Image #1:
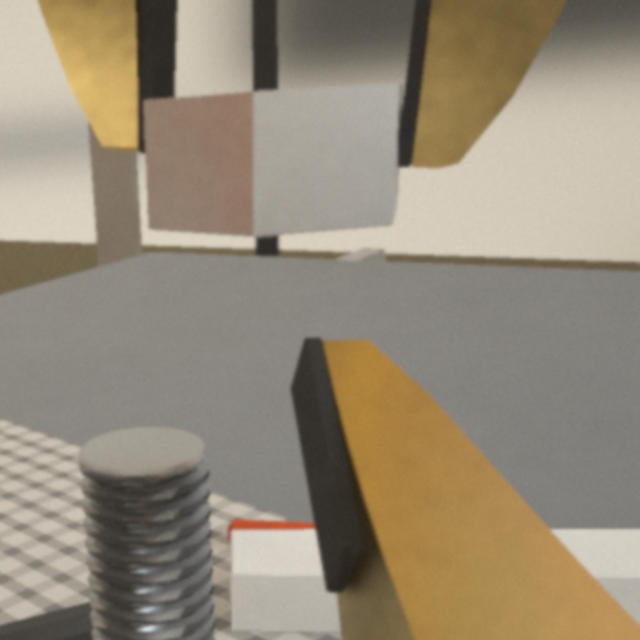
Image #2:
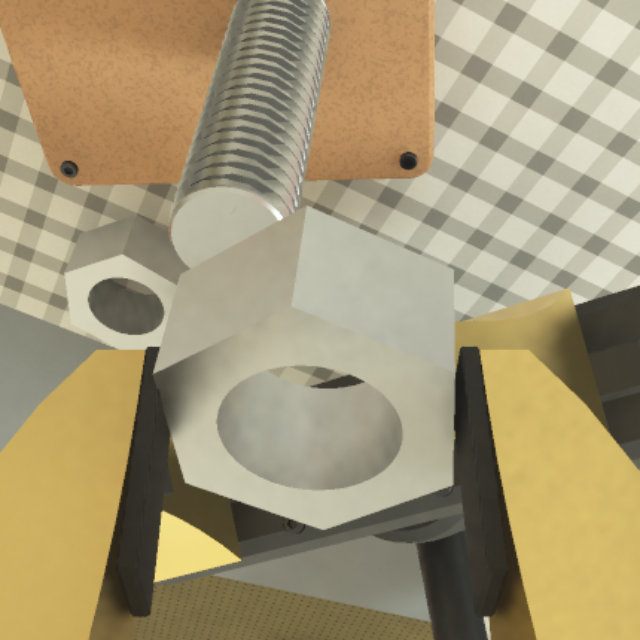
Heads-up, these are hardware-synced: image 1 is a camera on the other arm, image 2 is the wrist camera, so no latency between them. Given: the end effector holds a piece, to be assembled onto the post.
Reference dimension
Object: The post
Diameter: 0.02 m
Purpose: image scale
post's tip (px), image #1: [142, 447]
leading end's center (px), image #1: [275, 220]
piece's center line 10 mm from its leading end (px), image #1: [276, 146]
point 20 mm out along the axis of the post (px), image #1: [134, 314]
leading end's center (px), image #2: [321, 329]
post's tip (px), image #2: [229, 241]
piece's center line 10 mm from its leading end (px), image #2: [314, 387]
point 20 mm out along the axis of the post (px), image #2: [207, 330]
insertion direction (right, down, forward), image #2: [0.10, -0.76, 0.65]
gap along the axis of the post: 31 mm
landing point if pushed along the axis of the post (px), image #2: [341, 180]
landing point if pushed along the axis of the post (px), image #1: [277, 428]
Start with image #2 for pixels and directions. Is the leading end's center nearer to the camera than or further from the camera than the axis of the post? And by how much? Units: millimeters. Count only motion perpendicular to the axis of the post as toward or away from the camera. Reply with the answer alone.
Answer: 15 mm nearer
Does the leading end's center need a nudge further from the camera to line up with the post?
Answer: yes
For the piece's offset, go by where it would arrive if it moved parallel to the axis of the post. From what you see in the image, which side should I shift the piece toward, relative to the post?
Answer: The left
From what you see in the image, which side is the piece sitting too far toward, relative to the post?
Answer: The right
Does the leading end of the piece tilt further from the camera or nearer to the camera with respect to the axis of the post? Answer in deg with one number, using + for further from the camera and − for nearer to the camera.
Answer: 1
